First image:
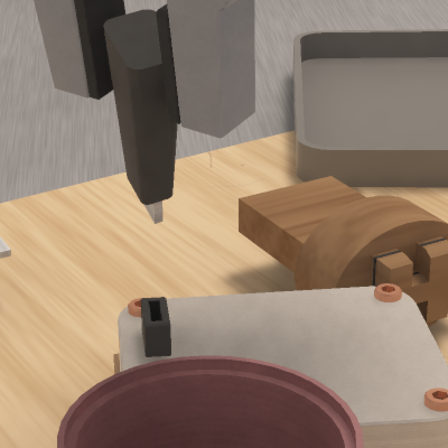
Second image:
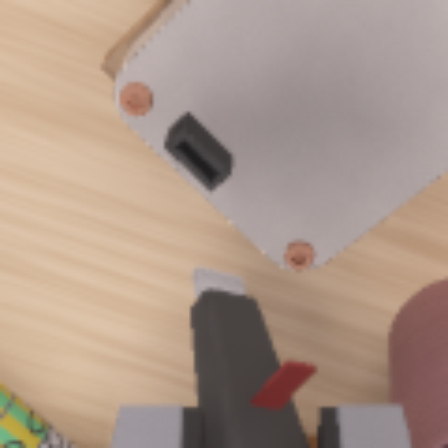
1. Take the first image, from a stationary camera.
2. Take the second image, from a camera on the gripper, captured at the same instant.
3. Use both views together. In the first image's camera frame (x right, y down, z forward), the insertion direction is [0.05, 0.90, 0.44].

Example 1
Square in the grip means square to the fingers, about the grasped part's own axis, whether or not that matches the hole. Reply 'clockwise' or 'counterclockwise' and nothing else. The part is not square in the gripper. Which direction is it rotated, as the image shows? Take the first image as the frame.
clockwise

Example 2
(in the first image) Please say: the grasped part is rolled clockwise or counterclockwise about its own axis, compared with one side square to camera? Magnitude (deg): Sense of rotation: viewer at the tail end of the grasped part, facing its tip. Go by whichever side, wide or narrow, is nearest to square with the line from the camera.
Counterclockwise, 20°

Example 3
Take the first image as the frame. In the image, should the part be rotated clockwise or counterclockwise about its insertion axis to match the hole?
clockwise

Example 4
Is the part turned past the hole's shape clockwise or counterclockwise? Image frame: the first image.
counterclockwise

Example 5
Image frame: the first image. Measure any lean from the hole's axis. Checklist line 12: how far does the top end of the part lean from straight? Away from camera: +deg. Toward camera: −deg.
-21°

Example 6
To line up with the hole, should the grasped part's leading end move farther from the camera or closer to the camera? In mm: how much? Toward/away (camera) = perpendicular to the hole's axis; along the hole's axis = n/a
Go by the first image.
Farther, 8.5 mm

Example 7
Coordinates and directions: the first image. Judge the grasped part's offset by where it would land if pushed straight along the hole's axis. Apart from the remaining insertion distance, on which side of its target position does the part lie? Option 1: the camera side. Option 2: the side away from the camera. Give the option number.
1
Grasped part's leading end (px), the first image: (150, 209)
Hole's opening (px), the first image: (155, 310)
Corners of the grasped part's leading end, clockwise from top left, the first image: (139, 197), (147, 194), (162, 221), (154, 224)
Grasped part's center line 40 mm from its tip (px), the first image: (143, 50)
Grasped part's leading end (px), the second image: (216, 274)
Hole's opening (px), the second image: (197, 161)
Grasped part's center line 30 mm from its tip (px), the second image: (251, 432)
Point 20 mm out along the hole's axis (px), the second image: (186, 214)
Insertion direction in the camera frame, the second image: [0.04, -0.59, 0.80]
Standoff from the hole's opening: 27.5 mm
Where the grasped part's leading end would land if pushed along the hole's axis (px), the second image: (228, 195)
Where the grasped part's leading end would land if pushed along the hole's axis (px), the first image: (155, 330)

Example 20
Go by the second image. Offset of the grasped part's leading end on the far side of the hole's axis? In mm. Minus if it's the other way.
5.5

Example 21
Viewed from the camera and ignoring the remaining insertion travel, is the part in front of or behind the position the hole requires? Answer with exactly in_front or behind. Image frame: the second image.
behind
